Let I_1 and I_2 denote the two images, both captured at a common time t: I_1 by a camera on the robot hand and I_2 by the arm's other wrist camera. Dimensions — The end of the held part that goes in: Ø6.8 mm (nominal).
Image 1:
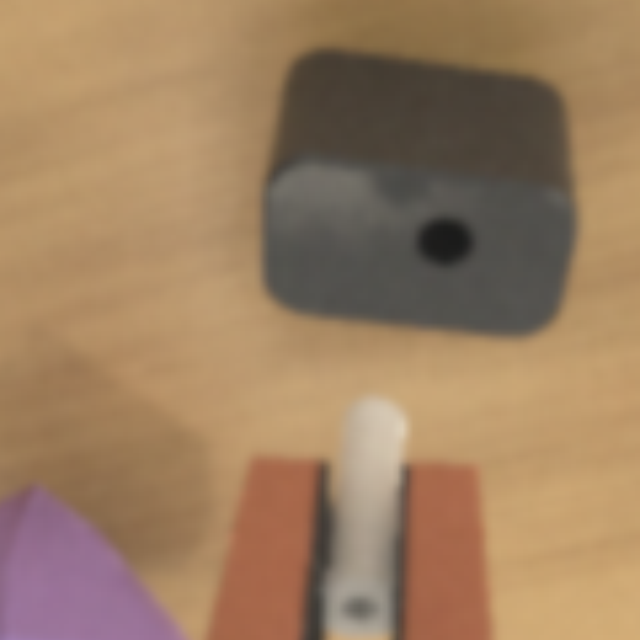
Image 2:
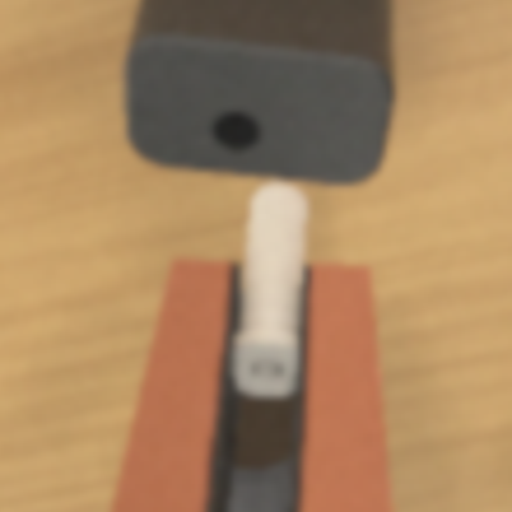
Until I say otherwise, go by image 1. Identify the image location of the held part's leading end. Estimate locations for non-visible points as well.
(373,421)
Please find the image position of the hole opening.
(444,242)
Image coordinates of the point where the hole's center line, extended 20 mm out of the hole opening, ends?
(442,347)
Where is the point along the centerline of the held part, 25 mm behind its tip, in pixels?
(361,591)
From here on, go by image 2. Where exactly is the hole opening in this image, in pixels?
(236,131)
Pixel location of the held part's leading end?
(279,205)
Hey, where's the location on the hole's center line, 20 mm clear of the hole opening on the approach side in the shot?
(225,224)
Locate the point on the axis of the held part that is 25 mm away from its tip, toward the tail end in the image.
(268,354)
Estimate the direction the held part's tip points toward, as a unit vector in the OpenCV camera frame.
[-0.03, -0.73, 0.68]
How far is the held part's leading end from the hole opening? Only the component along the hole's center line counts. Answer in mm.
24.2 mm
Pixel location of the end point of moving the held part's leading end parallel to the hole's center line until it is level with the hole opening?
(288,90)
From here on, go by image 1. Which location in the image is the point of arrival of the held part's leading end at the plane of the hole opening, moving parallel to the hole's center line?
(383,289)
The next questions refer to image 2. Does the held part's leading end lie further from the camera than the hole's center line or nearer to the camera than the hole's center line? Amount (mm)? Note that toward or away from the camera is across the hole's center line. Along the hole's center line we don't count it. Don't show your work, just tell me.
Nearer, 8.1 mm
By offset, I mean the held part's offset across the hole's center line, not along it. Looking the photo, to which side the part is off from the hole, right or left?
Right
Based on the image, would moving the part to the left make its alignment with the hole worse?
No
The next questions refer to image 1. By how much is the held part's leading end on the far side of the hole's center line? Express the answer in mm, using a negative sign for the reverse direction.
7.7
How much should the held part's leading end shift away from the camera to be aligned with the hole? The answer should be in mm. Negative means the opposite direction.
-7.7
